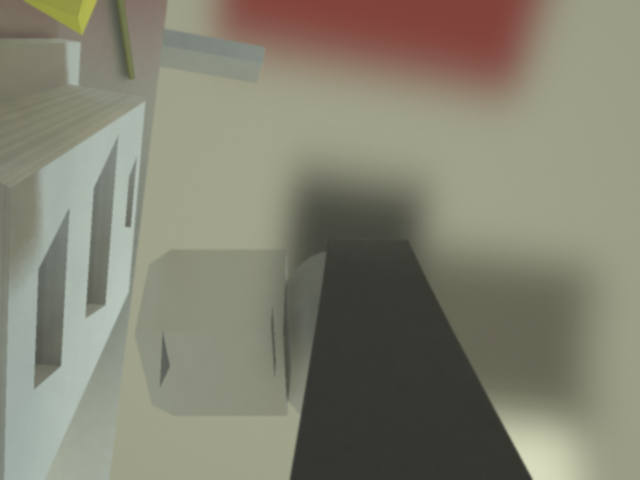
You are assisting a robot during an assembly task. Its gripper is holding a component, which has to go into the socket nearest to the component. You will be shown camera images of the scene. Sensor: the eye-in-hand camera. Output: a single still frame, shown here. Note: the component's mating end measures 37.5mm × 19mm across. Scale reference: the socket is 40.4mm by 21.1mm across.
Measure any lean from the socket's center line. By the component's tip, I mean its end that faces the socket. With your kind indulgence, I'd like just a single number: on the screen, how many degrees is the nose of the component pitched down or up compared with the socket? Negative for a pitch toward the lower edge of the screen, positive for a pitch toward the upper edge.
-6°

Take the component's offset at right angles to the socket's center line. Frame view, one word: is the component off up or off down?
down

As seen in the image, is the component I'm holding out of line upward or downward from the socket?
downward

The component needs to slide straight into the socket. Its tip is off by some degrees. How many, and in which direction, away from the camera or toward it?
11 degrees, away from the camera.

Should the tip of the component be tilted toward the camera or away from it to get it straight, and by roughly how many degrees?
Toward the camera, 11°
